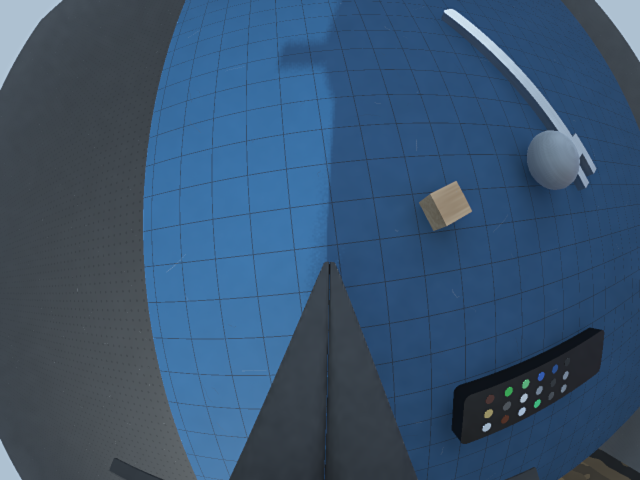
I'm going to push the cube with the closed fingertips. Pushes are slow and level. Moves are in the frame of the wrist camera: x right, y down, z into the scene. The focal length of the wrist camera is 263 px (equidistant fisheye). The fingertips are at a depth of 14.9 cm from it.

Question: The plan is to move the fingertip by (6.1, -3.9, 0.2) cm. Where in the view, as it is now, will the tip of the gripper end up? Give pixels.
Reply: (428, 200)

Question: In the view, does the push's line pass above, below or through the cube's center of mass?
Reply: Above it

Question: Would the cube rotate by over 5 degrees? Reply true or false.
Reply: true

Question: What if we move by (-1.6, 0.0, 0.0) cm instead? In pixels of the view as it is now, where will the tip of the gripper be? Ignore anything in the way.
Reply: (302, 266)

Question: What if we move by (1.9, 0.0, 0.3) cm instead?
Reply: (361, 265)

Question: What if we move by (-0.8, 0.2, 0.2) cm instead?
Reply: (314, 269)
